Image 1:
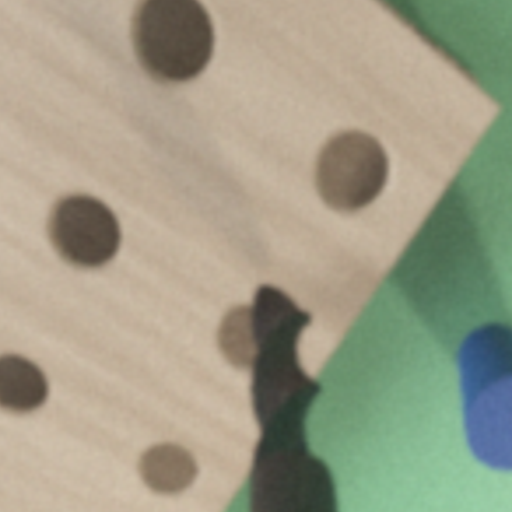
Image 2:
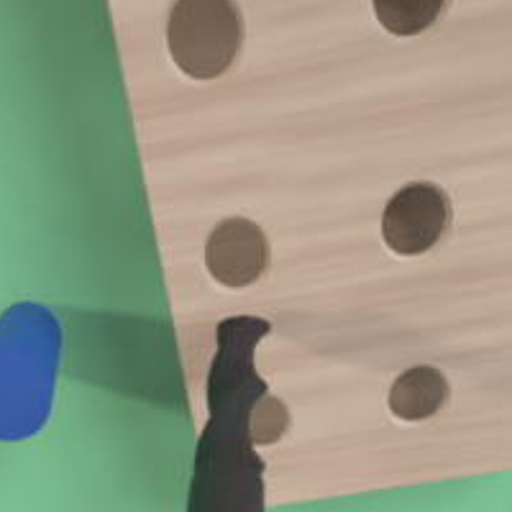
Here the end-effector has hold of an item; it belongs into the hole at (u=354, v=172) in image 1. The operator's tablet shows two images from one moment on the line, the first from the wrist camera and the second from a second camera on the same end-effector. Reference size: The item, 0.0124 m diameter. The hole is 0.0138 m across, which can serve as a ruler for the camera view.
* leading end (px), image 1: (280, 306)
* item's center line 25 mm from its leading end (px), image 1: (284, 357)
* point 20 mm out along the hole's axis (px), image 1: (358, 198)
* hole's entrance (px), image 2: (260, 423)
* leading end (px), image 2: (243, 328)
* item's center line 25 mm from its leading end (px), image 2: (238, 375)
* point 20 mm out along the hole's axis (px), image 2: (262, 461)
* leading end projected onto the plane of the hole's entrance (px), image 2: (243, 314)
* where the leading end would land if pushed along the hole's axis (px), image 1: (282, 291)
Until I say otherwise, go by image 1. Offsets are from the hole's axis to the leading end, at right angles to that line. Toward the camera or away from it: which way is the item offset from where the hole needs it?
Away
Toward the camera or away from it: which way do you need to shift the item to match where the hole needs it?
Toward
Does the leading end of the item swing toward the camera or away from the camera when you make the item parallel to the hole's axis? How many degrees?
away, 1°
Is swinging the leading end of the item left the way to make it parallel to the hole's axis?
no
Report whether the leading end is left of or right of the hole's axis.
left
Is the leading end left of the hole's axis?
yes
